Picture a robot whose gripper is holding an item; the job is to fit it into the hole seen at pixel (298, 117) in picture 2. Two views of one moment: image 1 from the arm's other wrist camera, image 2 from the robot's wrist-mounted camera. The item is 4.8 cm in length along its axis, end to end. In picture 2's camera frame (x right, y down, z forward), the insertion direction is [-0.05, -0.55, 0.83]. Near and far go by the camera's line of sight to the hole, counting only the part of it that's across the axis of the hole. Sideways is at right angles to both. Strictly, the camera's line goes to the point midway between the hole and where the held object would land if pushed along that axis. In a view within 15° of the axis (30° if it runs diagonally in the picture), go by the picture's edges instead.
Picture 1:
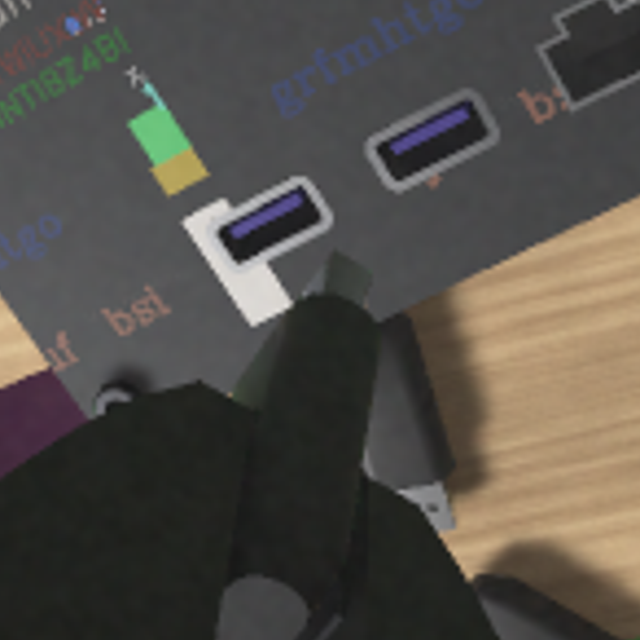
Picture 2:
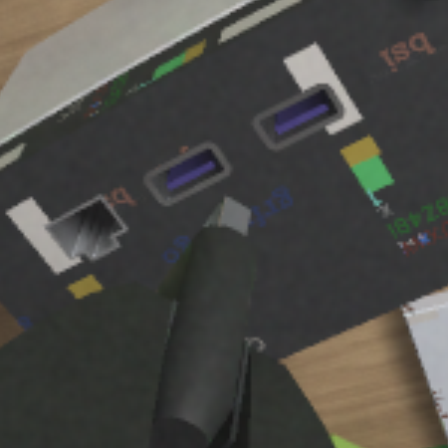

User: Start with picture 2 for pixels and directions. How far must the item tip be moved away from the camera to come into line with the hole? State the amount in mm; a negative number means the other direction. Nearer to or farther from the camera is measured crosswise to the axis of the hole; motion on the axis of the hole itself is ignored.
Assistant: -5.7
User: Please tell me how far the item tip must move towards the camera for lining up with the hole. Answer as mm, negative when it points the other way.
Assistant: 5.7
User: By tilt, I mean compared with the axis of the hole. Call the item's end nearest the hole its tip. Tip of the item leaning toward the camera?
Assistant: No
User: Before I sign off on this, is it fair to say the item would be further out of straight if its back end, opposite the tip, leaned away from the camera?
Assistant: No
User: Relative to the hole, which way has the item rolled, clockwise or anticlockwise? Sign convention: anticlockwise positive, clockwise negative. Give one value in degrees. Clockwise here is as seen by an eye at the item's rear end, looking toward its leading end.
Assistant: 26
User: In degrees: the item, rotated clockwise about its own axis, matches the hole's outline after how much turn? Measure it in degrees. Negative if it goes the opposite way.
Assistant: 26
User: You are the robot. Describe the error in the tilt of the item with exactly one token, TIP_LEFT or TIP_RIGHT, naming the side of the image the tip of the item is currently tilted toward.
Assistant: TIP_RIGHT
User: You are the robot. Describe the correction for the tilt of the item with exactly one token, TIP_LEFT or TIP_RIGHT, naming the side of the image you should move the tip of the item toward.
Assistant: TIP_LEFT
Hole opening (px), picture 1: (268, 225)
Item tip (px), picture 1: (322, 303)
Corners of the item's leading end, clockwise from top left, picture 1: (334, 247), (373, 271), (310, 357), (272, 334)
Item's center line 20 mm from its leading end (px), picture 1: (294, 416)
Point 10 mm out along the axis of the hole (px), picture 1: (252, 260)
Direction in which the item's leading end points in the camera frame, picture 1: [-0.02, -0.50, 0.86]
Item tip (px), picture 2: (217, 232)
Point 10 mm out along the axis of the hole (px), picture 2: (297, 145)
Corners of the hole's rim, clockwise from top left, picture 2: (258, 121), (324, 88), (339, 112), (274, 145)
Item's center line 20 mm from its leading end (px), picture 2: (198, 309)
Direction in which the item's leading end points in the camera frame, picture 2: [-0.02, -0.50, 0.86]
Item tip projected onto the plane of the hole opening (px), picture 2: (233, 140)
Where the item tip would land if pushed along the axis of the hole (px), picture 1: (361, 193)
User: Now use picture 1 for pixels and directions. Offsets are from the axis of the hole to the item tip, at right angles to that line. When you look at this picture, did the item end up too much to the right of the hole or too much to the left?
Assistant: right
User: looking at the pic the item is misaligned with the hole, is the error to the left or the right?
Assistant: to the right
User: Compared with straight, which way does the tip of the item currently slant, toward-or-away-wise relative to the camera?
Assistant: Toward the camera
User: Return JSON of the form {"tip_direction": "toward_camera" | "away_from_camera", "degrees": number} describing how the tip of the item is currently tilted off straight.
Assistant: {"tip_direction": "toward_camera", "degrees": 2}
